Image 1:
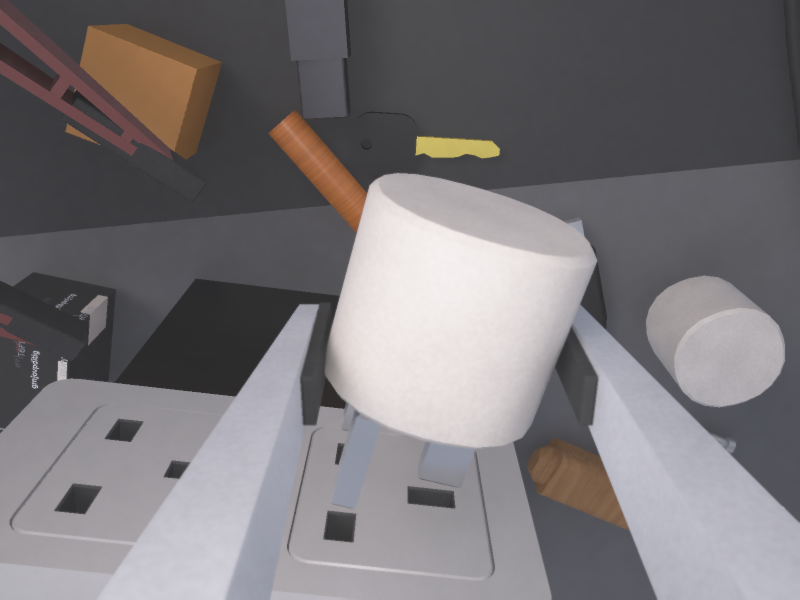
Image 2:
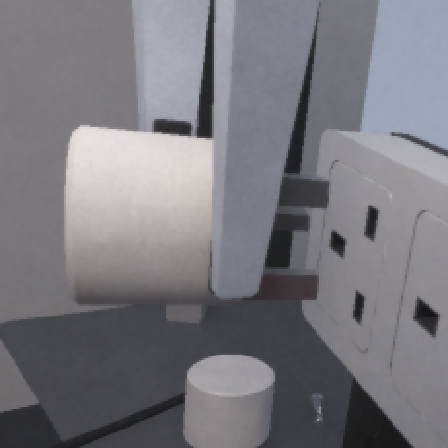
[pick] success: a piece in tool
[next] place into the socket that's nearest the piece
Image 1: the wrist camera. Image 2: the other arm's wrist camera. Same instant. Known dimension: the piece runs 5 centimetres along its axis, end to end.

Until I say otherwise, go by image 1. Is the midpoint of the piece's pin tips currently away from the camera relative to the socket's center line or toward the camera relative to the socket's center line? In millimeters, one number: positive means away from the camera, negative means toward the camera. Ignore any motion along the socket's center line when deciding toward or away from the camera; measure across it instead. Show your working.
Image 1: tip at (398, 469), socket at (393, 493)
Image 2: tip at (313, 227), socket at (349, 253)
Let g be the gap along the axis, d the offset away from image 1's camera, and s the offset to the right in image 1
s ≈ 0.4 mm
In image 1 it looks 4.3 mm out along the axis: 0.79 g + 0.61 d = 4.3
In image 2 it looks -6.1 mm across the axis (down is positive): 0.91 d - 0.41 s = -6.1
Solving: g = 10.5 mm, d = -6.5 mm
So: -6.5
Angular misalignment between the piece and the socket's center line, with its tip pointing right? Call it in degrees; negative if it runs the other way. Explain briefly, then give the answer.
Tip at (398, 469)
50 mm back along its center line: (484, 211)
If it were straight, that would be at (439, 203)
The difference has a component of 46.0 px right
At about 6.41 px/mm, that's 46.0 / 6.41 = 7.2 mm
Its back end leans asin(7.2 / 50) = 8° that way, so its tip points left
So: -8
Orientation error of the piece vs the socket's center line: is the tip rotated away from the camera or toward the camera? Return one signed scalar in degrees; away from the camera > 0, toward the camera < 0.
-1
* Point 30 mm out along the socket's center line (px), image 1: (413, 357)
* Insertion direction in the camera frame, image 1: [-0.13, 0.92, 0.37]
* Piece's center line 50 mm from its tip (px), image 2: (75, 214)
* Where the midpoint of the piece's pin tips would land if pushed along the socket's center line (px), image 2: (352, 228)
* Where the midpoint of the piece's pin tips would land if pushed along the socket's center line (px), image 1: (391, 515)
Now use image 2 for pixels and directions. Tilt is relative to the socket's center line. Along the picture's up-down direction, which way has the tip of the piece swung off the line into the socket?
Downward
